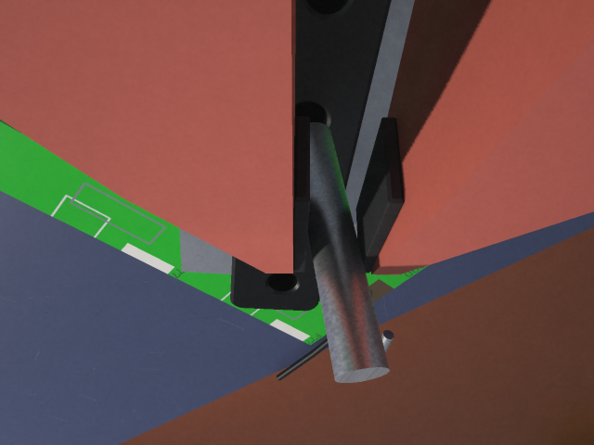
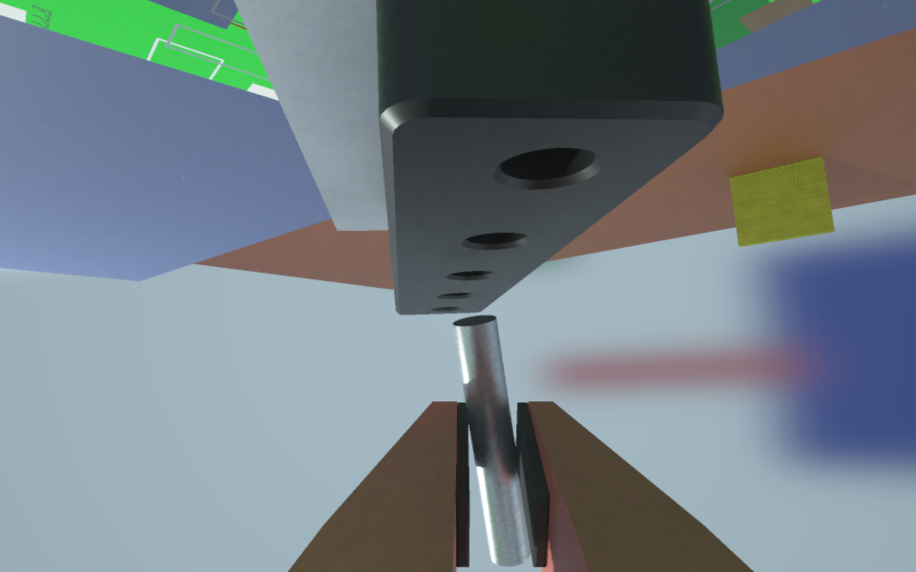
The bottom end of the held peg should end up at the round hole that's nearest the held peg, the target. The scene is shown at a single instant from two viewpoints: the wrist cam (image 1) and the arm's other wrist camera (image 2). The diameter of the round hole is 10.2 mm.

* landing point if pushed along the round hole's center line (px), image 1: [308, 116]
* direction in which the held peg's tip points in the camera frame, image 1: [-0.14, -0.84, 0.52]
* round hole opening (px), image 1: [308, 121]
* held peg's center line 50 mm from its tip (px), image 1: [354, 338]

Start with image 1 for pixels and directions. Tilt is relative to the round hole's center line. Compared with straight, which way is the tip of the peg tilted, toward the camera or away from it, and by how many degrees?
Toward the camera, 18°

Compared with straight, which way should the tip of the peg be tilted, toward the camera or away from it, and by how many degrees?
Away from the camera, 18°
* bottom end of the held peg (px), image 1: [311, 136]
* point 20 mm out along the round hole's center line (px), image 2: [476, 365]
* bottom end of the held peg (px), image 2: [474, 320]

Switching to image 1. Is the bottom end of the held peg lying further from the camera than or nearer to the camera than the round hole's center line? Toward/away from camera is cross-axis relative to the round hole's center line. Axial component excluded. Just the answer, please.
nearer

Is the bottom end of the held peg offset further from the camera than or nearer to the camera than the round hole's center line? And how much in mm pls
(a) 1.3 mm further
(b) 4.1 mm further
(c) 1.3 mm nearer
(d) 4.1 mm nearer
c
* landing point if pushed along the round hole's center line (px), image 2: [472, 274]

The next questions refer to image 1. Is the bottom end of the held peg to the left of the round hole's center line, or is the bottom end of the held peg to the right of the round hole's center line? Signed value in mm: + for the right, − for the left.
+0.3

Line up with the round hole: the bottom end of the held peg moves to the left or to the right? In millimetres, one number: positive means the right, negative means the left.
-0.3
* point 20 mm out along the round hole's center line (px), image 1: [313, 163]
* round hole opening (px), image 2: [471, 275]
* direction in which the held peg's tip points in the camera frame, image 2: [-0.15, -0.98, -0.15]

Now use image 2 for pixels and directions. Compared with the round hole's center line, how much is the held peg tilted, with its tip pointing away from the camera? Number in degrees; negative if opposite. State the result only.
-18

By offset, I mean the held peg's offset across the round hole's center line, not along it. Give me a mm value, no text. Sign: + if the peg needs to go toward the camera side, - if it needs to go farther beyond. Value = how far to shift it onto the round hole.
-1.4

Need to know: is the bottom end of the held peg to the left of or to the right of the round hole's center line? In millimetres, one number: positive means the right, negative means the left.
+0.1
